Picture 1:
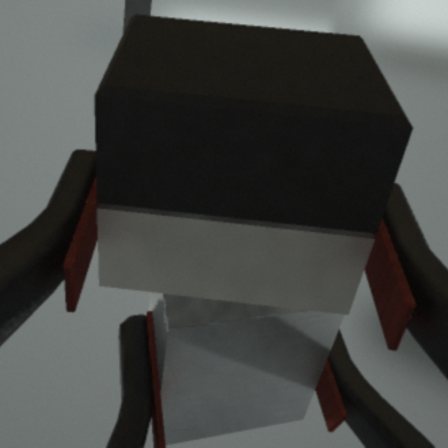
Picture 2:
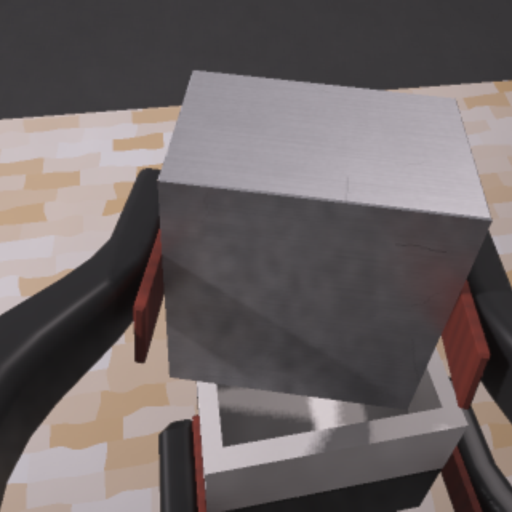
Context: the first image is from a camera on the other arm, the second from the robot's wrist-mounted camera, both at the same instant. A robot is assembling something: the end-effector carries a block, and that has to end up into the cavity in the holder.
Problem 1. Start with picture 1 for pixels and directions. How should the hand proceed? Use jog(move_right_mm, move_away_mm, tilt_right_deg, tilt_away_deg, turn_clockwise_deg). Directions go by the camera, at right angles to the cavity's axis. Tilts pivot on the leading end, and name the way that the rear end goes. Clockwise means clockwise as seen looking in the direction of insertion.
jog(-6.8, -2.3, 1, -1, -15)
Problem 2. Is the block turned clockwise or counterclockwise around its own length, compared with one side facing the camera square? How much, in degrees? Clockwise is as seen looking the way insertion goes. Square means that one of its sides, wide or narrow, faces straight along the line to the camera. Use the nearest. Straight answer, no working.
28° clockwise
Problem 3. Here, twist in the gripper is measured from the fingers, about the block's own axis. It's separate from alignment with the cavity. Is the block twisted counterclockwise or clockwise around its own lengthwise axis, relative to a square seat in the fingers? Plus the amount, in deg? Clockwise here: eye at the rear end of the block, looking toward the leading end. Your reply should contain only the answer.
0°
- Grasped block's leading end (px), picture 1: [246, 270]
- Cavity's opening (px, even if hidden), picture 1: [223, 236]
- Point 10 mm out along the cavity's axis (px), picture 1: [219, 265]
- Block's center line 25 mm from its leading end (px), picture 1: [233, 329]
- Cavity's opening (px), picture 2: [319, 360]
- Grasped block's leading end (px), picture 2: [290, 328]
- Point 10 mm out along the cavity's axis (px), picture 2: [324, 336]
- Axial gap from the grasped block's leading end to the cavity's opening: 12.3 mm
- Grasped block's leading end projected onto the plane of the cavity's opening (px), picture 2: [286, 358]
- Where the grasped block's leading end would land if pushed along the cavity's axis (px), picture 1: [252, 235]
